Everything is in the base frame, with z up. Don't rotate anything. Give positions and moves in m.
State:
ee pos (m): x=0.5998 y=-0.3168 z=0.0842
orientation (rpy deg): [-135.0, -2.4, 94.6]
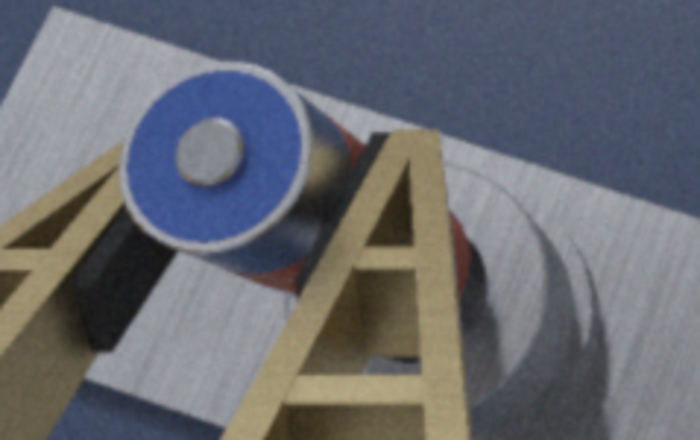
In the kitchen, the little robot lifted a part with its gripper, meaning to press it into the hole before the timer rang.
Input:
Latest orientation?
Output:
[-135.0, -2.4, 94.6]

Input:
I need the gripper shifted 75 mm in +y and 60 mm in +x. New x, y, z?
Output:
x=0.6598 y=-0.2418 z=0.0842
